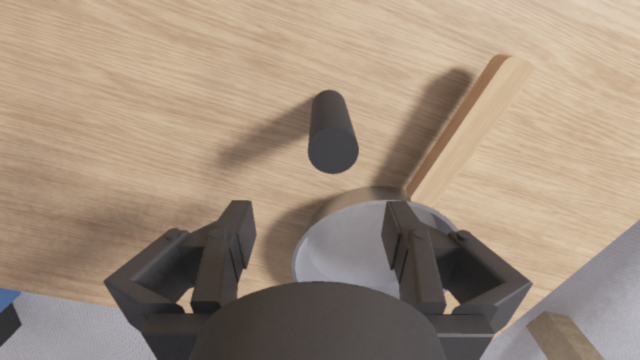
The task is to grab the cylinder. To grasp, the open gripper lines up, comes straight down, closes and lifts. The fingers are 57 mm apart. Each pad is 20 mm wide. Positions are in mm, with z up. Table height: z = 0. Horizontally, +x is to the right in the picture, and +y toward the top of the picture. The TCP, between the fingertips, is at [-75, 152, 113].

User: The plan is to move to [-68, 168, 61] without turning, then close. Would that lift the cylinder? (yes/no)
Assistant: yes

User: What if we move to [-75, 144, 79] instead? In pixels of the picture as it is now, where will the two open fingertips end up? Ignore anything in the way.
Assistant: [268, 189] and [369, 190]

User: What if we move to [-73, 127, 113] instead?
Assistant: [265, 258] and [381, 258]

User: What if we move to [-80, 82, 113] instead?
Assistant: [260, 311] and [359, 312]

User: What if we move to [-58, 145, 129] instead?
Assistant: [288, 257] and [430, 258]

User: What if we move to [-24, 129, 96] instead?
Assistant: [359, 231] and [464, 231]

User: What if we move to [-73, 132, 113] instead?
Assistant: [263, 250] and [381, 251]

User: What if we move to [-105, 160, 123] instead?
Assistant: [168, 218] and [314, 219]

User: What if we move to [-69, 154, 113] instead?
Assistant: [267, 213] and [397, 213]
